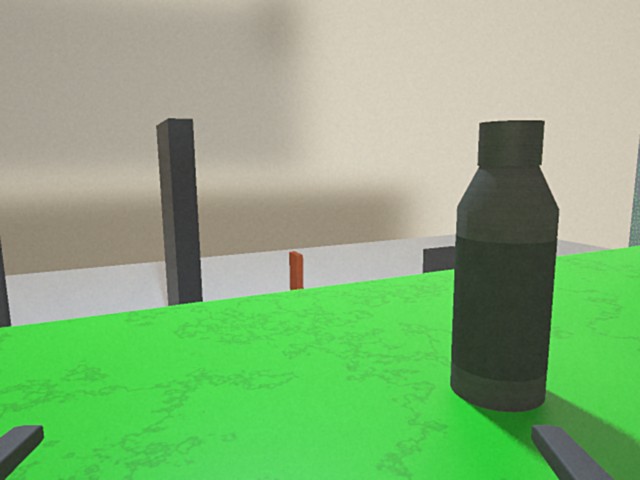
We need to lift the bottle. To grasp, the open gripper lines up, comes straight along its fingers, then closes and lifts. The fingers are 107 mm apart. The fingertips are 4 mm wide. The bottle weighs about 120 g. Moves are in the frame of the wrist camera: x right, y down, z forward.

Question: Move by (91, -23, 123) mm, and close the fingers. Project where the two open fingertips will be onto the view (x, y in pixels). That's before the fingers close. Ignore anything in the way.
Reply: (383, 280) and (610, 279)

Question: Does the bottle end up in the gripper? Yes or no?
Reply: Yes

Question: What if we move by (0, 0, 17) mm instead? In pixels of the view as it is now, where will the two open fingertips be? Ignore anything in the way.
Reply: (82, 405) and (501, 404)

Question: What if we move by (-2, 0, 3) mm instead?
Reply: (41, 426) and (514, 426)
